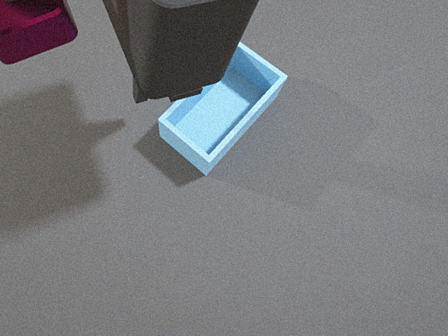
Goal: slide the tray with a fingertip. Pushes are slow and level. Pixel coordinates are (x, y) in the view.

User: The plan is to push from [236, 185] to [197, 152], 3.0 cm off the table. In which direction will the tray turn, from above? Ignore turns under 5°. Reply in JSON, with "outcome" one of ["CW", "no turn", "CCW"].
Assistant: {"outcome": "CW"}
